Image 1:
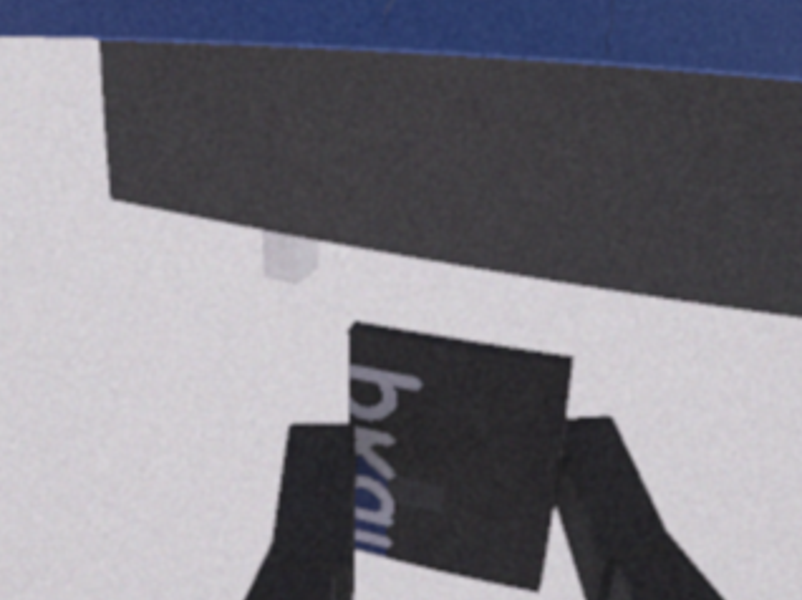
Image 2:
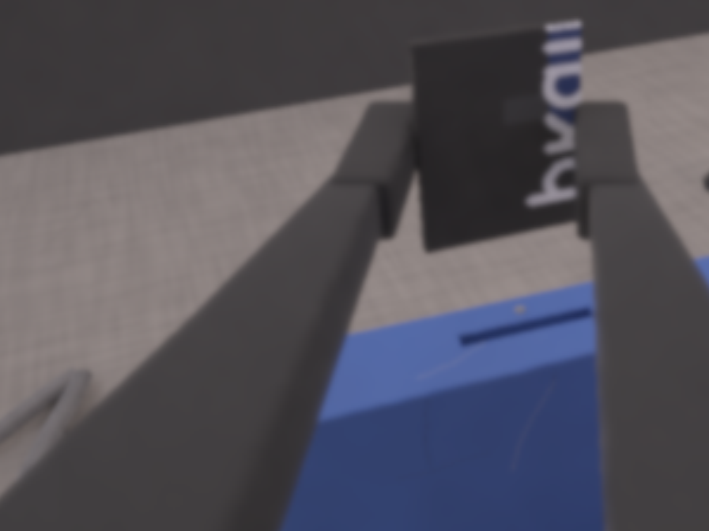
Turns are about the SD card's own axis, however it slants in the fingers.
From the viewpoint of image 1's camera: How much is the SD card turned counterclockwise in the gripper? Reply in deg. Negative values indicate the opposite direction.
-22
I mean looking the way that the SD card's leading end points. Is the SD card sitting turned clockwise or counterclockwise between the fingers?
counterclockwise
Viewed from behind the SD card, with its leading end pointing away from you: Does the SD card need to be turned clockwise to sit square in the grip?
yes
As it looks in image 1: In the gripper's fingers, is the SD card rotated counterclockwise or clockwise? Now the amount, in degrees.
22 deg clockwise
